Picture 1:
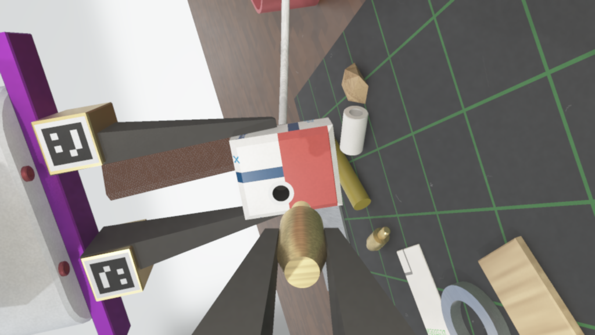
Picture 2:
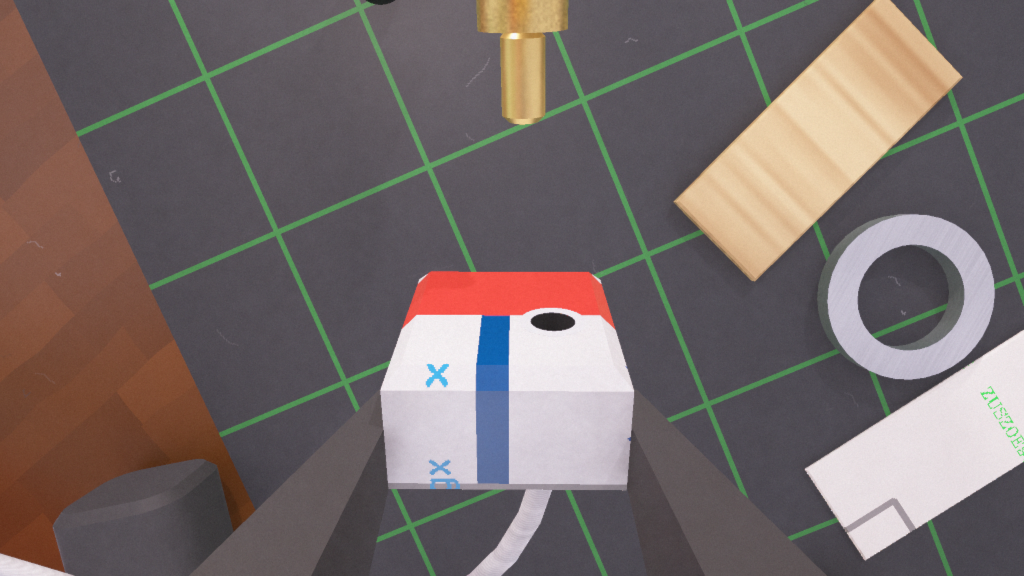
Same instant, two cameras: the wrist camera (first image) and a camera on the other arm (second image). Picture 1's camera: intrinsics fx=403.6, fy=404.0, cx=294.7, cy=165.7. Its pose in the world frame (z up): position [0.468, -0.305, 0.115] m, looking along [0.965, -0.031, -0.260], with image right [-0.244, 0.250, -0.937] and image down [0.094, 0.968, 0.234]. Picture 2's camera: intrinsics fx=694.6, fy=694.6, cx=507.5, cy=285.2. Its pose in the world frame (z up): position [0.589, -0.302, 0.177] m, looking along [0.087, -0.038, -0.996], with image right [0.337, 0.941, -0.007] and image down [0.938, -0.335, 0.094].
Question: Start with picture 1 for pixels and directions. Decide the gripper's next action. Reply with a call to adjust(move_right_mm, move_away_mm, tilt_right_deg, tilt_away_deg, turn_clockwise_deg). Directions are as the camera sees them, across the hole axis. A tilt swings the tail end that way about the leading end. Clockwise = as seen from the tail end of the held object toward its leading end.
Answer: adjust(-6.0, 4.6, 2, 1, 0)
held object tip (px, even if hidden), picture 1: [301, 209]
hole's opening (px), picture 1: [281, 193]
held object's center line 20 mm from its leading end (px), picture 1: [301, 242]
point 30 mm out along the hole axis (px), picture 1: [281, 233]
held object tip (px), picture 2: [523, 121]
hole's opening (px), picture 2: [552, 321]
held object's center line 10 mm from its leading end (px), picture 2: [522, 38]
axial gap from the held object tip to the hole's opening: 25.2 mm
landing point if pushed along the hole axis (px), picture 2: [522, 302]
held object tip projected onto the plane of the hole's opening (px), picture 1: [297, 179]
